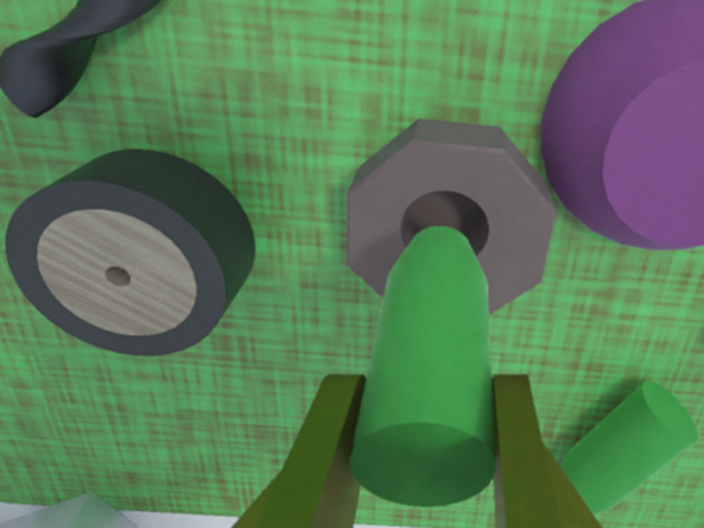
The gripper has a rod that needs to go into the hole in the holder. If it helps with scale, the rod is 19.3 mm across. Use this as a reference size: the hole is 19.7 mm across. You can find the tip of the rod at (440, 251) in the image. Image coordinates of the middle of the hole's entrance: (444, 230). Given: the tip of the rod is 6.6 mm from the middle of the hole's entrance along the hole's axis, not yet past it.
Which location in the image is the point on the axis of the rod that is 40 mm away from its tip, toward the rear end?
(426, 424)
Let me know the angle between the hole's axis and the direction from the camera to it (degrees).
31 degrees
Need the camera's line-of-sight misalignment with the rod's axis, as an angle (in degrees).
38 degrees
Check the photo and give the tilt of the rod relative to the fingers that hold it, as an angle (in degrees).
6 degrees
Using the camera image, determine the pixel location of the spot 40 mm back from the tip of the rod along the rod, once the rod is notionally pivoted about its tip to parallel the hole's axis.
(426, 407)
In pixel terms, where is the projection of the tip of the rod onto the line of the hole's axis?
(443, 246)
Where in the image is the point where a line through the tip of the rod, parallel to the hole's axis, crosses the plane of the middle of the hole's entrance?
(441, 235)
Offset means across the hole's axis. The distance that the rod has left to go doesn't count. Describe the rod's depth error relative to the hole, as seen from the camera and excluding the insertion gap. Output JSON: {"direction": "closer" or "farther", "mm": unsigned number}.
{"direction": "farther", "mm": 1.3}
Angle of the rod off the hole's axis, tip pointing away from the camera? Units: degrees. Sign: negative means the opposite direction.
-5
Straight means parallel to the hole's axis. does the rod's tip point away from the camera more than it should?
no
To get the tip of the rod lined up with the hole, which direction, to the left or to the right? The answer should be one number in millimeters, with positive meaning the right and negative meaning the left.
+0.6
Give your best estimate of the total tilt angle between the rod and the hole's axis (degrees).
5 degrees
